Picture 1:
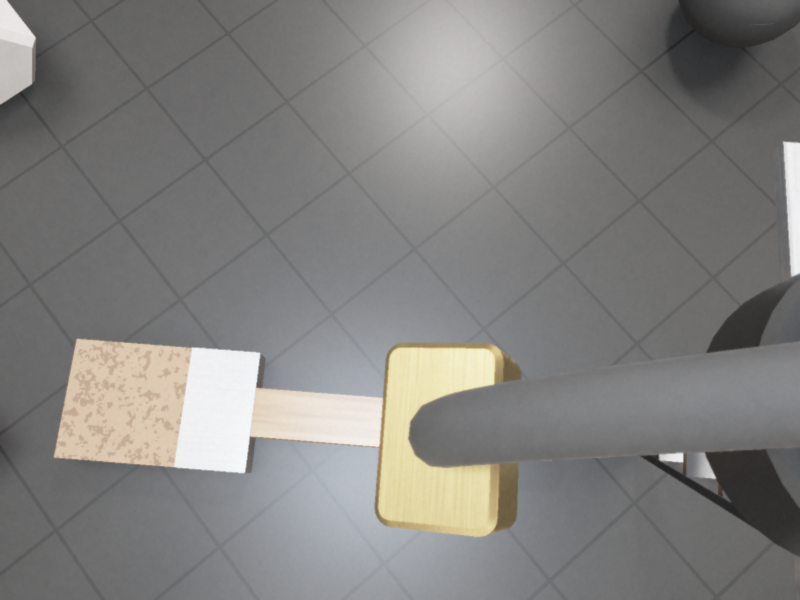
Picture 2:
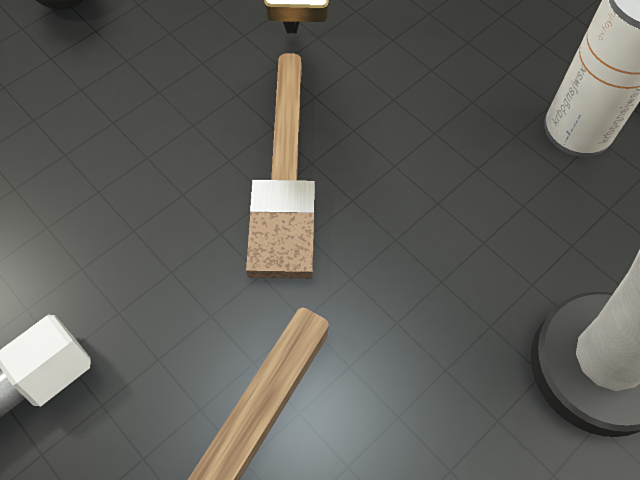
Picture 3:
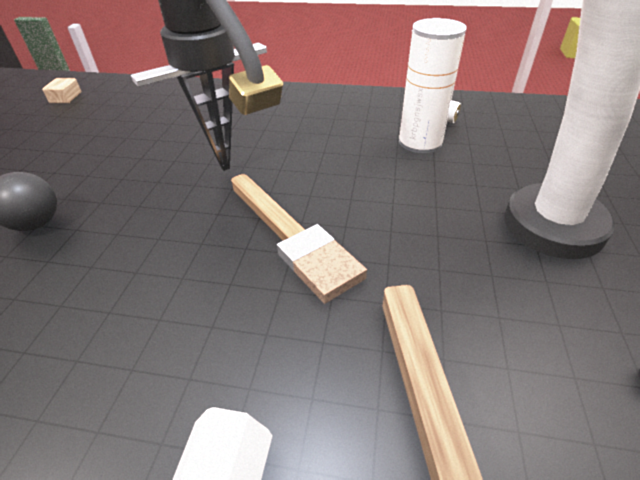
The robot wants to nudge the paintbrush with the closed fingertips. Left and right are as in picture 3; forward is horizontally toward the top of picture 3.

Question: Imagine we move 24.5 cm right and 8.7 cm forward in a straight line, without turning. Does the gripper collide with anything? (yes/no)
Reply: yes
